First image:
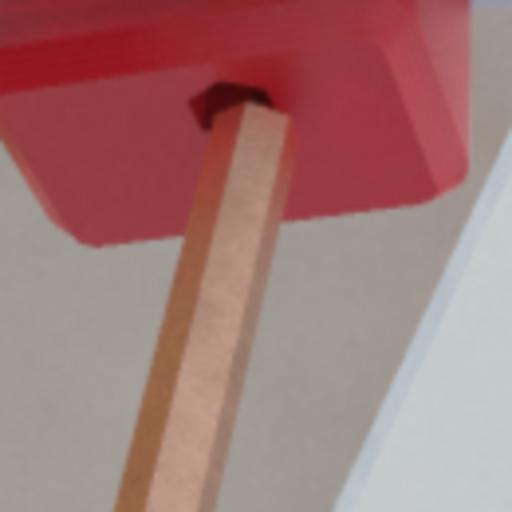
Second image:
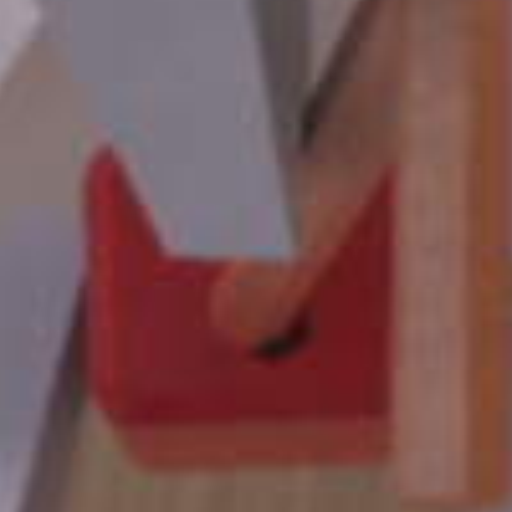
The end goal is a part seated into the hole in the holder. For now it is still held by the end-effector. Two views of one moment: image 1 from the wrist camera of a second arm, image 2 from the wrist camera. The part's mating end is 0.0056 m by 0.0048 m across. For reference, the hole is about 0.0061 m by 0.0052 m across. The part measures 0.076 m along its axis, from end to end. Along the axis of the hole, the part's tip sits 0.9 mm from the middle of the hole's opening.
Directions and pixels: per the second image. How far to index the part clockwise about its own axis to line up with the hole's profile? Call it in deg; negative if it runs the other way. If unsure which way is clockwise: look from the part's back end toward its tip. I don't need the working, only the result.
-4
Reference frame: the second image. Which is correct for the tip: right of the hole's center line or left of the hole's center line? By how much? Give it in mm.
2 mm left
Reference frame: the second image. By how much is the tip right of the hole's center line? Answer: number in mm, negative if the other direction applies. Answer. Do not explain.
-2
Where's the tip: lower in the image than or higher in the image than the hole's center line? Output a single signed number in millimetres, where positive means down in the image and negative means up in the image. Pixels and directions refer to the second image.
0
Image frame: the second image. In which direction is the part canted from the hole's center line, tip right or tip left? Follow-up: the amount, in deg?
9 degrees left
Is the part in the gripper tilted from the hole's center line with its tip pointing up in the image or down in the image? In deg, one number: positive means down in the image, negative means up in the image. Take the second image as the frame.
4
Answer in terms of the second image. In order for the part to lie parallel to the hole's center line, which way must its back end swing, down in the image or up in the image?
Down
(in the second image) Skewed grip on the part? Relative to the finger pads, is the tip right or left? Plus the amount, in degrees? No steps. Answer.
14 degrees left
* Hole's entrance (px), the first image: [233, 110]
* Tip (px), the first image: [258, 123]
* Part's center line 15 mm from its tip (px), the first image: [208, 331]
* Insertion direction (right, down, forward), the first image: [0.03, -0.76, 0.64]
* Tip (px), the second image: [246, 313]
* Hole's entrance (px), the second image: [270, 322]
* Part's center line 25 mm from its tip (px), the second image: [299, 219]
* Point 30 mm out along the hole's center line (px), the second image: [261, 242]
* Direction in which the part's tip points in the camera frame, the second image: [-0.23, 0.21, 0.95]
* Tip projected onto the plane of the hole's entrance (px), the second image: [247, 315]
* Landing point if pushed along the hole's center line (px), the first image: [259, 112]
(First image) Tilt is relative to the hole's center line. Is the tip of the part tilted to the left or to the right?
The tip is tilted to the right.
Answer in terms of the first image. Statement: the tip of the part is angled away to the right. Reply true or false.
true
